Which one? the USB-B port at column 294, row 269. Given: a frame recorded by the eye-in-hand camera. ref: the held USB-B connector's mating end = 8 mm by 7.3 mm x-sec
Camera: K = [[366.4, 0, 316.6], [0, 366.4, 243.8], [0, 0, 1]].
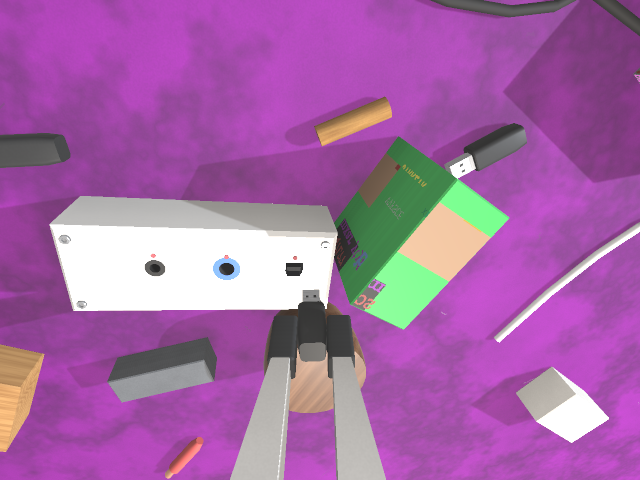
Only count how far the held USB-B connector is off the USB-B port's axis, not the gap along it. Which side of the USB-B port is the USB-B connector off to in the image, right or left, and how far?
Right, 6 mm
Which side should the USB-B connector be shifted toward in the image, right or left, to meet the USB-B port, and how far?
Left, 6 mm
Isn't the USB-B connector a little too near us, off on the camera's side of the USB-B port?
No
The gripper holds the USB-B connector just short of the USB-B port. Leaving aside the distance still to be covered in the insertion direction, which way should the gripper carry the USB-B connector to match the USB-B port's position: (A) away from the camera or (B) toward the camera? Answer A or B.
B
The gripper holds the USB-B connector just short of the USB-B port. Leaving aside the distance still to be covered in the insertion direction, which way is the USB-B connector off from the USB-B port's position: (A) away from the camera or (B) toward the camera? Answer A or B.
A
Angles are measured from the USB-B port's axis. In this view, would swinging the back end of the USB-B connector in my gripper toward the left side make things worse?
Yes
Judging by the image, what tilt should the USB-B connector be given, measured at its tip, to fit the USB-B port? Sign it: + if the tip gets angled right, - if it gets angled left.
-6°
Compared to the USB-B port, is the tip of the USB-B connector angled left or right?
Right.
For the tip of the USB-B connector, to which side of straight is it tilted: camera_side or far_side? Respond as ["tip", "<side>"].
["tip", "far_side"]
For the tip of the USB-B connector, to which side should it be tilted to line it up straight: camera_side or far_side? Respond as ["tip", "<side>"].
["tip", "camera_side"]
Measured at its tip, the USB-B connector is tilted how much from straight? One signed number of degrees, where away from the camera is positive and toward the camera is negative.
+4°
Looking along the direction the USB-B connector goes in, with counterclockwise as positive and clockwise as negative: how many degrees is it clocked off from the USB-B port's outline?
7°
